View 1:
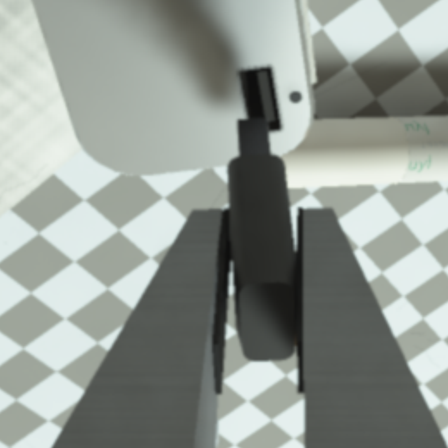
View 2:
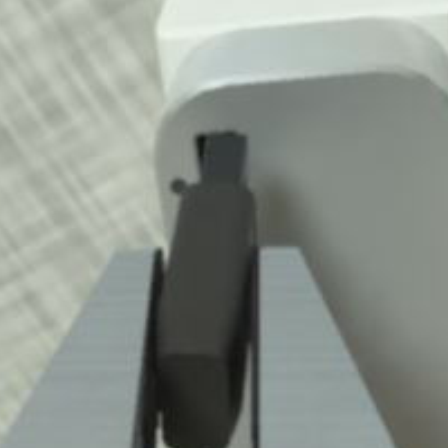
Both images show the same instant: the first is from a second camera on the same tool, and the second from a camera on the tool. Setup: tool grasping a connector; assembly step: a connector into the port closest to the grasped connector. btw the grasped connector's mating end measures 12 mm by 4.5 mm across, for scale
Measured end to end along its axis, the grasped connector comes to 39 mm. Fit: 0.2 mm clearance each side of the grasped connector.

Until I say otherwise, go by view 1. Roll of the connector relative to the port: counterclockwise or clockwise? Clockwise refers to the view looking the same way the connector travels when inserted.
Clockwise
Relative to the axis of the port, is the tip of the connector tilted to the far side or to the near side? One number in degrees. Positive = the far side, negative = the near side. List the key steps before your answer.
If it were straight, the connector would be seen about 42° from end-on
It's seen about 32° from end-on
Its tail end leans 42 - 32 = 10° to the near side, so its tip points to the far side
Answer: +10
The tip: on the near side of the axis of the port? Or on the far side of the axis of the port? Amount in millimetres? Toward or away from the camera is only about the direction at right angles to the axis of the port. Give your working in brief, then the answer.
View 1: tip at [253, 152], port at [260, 100]
View 2: tip at [229, 178], port at [222, 181]
Let g be the gap along the axis, d the offset away from view 1's camera, and s the offset to the right in view 1
s ≈ -1.5 mm
In view 1 it looks 7.5 mm out along the axis: 0.63 g + 0.77 d = 7.5
In view 2 it looks -0.6 mm out along the axis: 0.41 g - 0.89 d + 0.18 s = -0.6
Solving: g = 7.3 mm, d = 3.7 mm
Answer: 3.7 mm to the far side
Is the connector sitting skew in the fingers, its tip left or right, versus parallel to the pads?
Left
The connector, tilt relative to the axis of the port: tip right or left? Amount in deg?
1 degree left
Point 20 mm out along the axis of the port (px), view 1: [266, 192]
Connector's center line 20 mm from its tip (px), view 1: [260, 231]
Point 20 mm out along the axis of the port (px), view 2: [207, 256]
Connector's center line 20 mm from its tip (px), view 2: [212, 282]
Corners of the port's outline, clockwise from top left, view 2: [194, 135], [236, 131], [249, 227], [208, 230]
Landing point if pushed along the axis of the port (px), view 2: [233, 153]
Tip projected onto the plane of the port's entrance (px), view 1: [251, 120]
